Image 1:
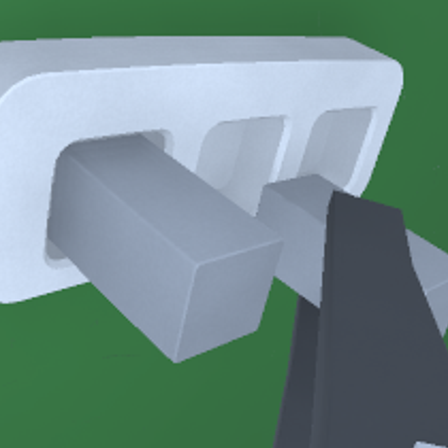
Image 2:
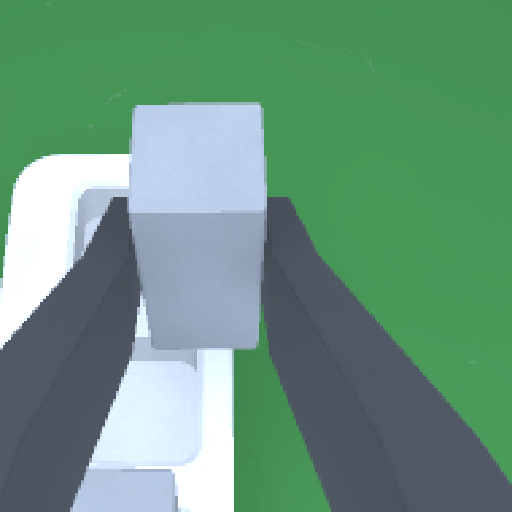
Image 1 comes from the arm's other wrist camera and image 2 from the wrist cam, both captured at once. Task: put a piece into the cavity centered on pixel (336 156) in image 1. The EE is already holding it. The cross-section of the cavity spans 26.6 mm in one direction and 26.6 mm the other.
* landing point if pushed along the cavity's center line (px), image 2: (204, 303)
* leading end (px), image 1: (281, 213)
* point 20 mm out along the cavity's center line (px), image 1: (391, 190)
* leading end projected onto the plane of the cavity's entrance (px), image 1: (280, 212)
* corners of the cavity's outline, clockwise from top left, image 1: (319, 115), (379, 109), (350, 190), (290, 205)
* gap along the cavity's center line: 0.4 mm
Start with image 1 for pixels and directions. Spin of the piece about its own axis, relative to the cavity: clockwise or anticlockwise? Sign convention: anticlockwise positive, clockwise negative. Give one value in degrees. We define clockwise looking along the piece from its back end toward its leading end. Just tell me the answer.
+0.2
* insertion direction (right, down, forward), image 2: [0.01, 0.54, 0.84]
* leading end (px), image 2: (204, 302)
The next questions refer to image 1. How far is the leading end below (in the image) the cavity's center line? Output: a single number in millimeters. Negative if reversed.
+21.0
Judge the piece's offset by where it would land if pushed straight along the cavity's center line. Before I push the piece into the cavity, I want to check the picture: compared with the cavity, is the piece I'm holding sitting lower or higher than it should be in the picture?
lower
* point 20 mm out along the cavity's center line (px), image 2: (129, 181)
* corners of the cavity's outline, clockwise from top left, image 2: (79, 183), (197, 183), (197, 289), (69, 288)
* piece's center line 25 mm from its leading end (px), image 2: (201, 240)
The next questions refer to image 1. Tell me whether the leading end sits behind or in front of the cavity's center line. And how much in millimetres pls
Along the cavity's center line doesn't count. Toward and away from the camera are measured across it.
7.7 mm in front
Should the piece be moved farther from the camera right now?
Yes
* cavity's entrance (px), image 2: (135, 234)
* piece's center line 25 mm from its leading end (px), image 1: (351, 260)
